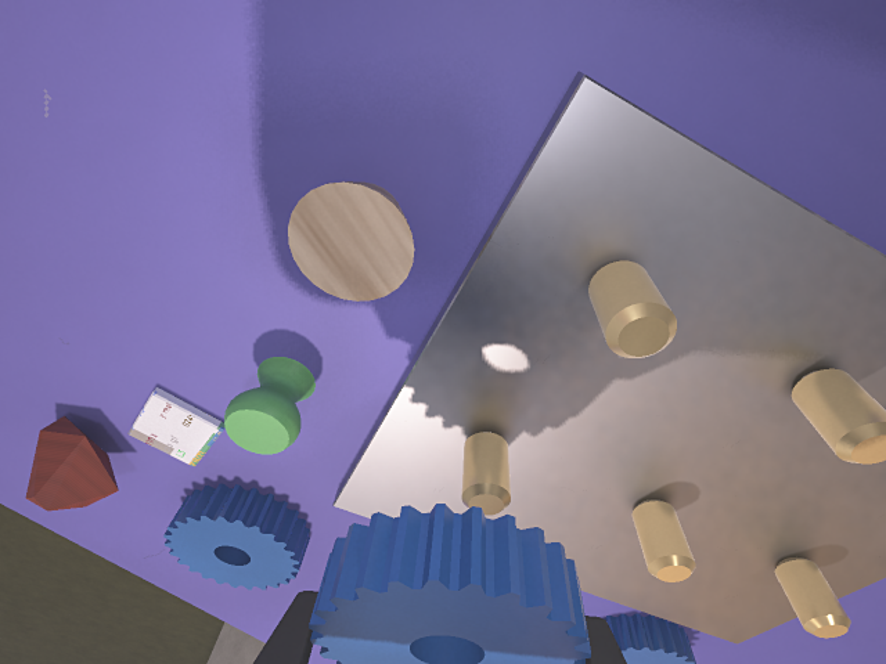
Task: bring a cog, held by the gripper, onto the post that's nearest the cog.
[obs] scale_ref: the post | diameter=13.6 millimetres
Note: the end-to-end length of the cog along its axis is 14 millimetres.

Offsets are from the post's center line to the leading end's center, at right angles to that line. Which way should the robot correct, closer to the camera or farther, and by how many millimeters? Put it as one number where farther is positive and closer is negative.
+8 mm
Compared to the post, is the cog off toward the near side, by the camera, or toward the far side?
Toward the near side, 8 mm.
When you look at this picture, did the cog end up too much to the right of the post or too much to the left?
left
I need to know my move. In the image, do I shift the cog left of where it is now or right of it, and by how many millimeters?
Right of it, 8 mm
